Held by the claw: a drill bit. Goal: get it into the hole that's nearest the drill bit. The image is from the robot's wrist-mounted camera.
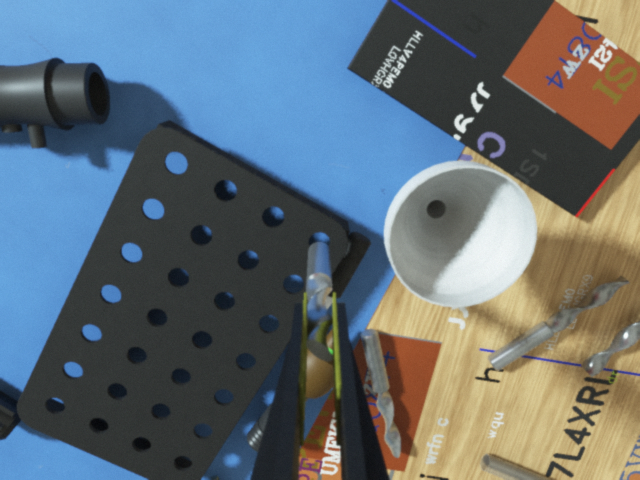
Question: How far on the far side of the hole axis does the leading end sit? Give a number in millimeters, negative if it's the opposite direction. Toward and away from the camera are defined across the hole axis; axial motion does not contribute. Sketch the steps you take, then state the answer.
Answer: Leading end at [319, 251], hole at [319, 242]
Gap along the axis ≈ 22.3 mm
Pushed straight in, it lands at [319, 235]
Its miss has a component of 7.2 px towards the camera
Scale that way ≈ 1.97 px/mm
Offset = 7.2 / 1.97 = 3.7 mm
Answer: -3.7

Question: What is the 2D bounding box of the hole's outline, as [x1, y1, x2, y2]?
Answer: [308, 232, 330, 253]

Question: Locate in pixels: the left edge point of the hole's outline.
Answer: [308, 242]

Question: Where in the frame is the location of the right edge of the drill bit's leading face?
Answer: [328, 251]

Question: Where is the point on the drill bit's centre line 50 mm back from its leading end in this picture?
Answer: [319, 300]

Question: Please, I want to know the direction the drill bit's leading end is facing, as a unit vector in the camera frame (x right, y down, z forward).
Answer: [0.00, -0.32, 0.95]

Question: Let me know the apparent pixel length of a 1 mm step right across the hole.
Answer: 2.1

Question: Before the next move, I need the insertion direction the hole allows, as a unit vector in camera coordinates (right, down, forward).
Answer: [0.00, -0.32, 0.95]

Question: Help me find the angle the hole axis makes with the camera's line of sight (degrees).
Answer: 19°

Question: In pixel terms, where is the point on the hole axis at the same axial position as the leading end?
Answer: [319, 259]

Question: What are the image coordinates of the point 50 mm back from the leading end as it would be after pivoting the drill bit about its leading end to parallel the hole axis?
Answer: [319, 300]

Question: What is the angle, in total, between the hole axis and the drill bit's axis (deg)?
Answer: 0°
